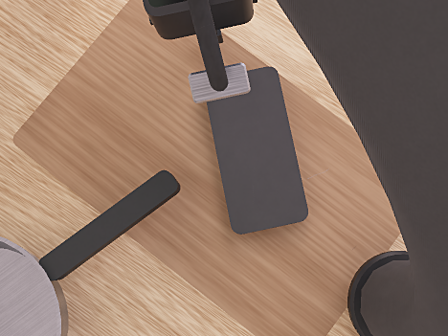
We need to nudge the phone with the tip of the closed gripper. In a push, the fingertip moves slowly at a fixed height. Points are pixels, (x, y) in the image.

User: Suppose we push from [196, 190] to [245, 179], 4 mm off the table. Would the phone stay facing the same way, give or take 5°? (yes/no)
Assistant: no
